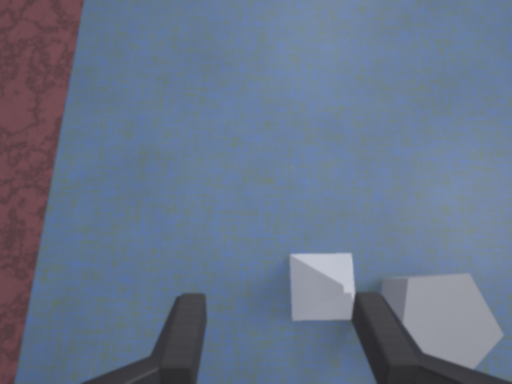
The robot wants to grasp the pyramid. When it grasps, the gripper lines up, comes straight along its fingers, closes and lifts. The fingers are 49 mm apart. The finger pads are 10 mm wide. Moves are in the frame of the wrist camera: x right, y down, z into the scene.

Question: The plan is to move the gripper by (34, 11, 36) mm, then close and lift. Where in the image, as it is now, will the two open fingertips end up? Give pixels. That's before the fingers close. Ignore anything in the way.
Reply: (294, 303) and (404, 302)

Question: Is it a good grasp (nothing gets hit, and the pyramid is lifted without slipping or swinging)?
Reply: No

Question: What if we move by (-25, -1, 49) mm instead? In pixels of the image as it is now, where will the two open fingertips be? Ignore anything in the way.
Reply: (171, 270) and (272, 270)

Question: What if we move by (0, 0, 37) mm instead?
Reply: (219, 278) and (328, 277)

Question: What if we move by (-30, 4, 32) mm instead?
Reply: (149, 291) and (262, 290)

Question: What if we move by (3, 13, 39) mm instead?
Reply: (225, 306) and (333, 305)
